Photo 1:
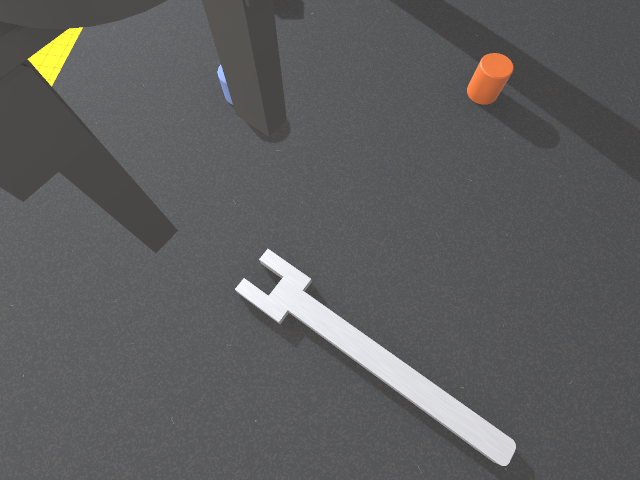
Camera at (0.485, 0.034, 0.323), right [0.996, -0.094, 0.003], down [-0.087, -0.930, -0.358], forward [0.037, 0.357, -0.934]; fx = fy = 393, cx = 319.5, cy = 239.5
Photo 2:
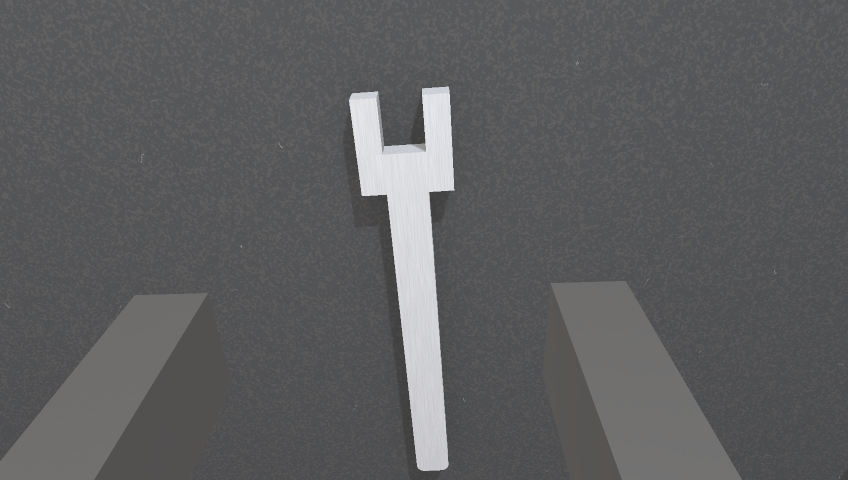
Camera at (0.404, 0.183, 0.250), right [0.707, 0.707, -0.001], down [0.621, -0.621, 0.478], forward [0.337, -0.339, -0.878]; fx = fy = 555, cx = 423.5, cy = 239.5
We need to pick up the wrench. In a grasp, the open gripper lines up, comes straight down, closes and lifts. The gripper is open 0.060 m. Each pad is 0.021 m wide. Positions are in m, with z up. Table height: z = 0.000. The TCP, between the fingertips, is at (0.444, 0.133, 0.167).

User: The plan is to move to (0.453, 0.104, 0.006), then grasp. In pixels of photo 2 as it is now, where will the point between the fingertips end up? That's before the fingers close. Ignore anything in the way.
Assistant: (377, 161)

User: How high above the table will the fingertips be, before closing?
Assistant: 0.006 m

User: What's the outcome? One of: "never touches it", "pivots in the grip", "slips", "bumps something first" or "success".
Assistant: bumps something first

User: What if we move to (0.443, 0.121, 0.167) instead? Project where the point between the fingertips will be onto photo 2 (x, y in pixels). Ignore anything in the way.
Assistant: (340, 363)

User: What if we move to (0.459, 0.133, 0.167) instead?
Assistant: (439, 376)
